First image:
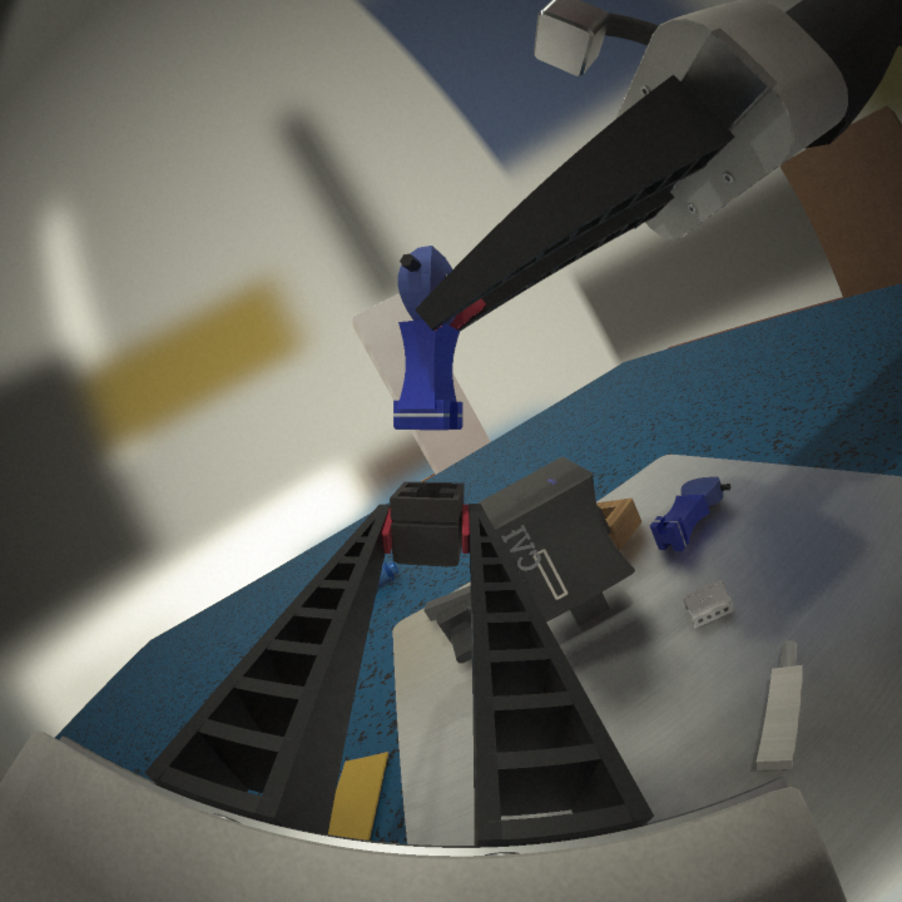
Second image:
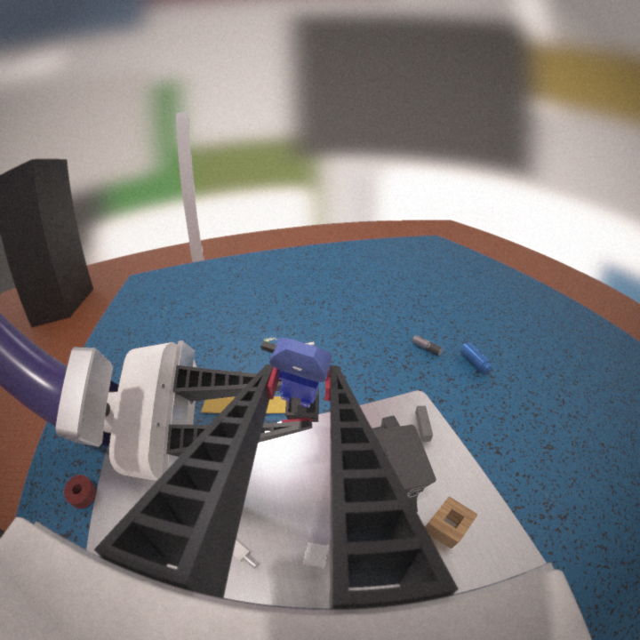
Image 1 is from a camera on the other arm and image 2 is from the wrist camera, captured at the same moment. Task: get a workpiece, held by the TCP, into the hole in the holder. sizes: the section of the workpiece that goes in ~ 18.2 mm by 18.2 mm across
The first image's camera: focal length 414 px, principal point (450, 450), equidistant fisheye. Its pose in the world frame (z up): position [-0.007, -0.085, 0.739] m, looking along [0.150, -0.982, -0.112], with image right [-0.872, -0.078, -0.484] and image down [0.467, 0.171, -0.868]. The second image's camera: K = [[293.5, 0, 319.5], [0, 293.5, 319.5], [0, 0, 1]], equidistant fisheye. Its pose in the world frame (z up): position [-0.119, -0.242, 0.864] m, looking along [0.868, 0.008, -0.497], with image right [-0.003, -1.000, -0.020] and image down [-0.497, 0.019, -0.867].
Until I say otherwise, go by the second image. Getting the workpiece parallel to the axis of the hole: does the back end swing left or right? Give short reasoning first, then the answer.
Tip at (299, 391)
50 mm back along its center line: (300, 361)
If it were straight, that would be at (291, 360)
The difference has a component of 9.3 px right
At about 2.05 px/mm, that's 9.3 / 2.05 = 4.5 mm
Its back end leans asin(4.5 / 50) = 5° that way, so its tip points left
Answer: left
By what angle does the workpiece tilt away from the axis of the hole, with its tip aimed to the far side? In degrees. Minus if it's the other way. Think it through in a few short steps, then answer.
Tip at (299, 391)
50 mm back along its center line: (300, 361)
If it were straight, that would be at (291, 360)
The difference has a component of 3.1 px to the near side
At about 1.87 px/mm, that's 3.1 / 1.87 = 1.7 mm
Its back end leans asin(1.7 / 50) = 2° that way, so its tip points to the far side
Answer: 2
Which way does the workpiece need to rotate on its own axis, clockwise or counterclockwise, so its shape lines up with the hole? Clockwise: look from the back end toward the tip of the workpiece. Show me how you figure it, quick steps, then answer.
Across its tip, its midline runs from (286, 386) to (312, 395)
Matched to the hole, that would run from (285, 390) to (312, 391)
So it's rolled about 15° clockwise
Answer: counterclockwise
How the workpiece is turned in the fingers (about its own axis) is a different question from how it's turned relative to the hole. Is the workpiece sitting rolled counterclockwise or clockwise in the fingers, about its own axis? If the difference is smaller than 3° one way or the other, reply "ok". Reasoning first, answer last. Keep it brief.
Across its tip, its midline runs from (286, 386) to (312, 395)
Square in the fingers, that would run from (285, 390) to (312, 391)
So it's rolled about 15° clockwise
Answer: clockwise
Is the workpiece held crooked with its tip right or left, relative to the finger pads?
left
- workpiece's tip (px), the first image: (429, 429)
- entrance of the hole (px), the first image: (429, 490)
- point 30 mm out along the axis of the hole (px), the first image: (428, 405)
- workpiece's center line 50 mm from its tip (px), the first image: (431, 289)
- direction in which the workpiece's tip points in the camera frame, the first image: [-0.01, 1.00, 0.08]
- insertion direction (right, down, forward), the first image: [0.00, 0.99, 0.17]
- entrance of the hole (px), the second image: (302, 399)
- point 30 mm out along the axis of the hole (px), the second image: (298, 386)
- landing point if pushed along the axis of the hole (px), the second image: (301, 400)
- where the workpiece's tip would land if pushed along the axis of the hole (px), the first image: (430, 490)
